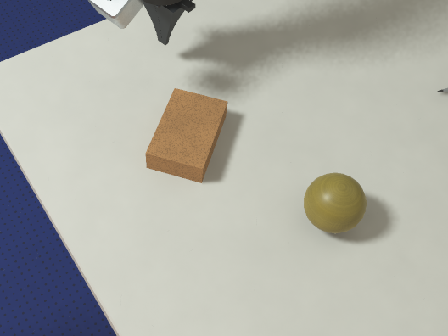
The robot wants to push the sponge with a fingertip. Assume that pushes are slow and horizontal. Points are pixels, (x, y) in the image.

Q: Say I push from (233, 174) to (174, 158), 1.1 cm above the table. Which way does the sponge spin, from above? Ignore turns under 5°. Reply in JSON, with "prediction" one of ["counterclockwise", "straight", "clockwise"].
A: {"prediction": "clockwise"}
